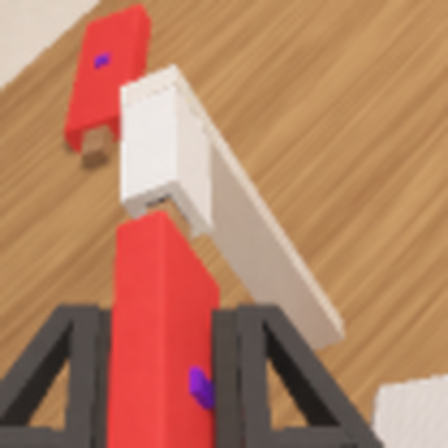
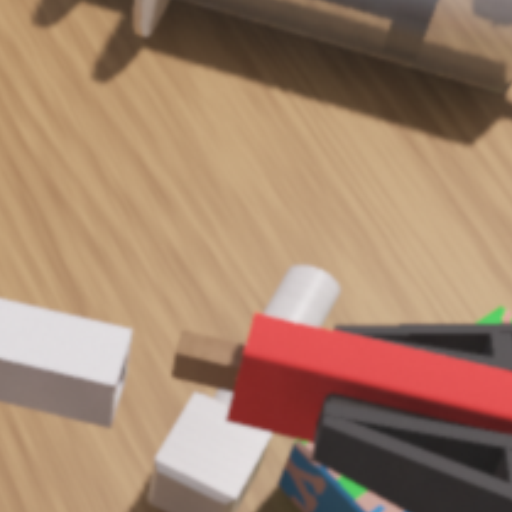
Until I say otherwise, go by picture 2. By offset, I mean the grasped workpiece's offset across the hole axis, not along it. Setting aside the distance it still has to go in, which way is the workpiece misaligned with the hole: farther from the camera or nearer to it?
Nearer

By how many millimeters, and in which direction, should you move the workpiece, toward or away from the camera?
2.0 mm away from the camera

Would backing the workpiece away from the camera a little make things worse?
No

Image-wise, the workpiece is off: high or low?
High

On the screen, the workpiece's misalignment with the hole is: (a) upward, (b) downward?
(a) upward
